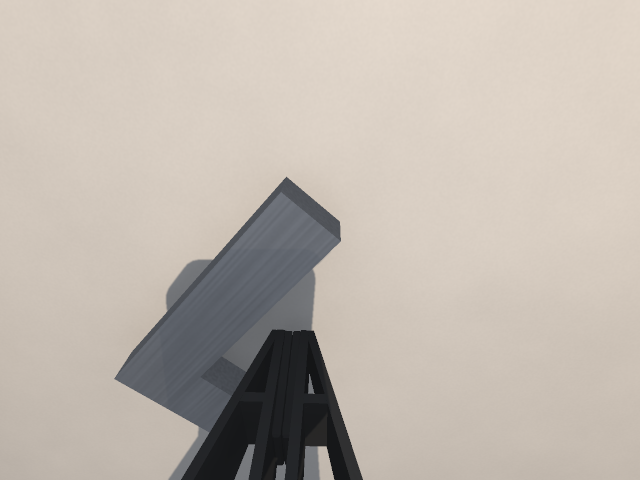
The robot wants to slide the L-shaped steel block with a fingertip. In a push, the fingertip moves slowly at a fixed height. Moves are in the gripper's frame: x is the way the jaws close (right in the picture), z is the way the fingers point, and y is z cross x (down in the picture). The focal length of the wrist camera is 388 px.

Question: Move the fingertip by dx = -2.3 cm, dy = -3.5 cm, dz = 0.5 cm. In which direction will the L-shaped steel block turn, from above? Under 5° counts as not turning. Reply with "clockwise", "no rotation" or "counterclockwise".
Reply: counterclockwise
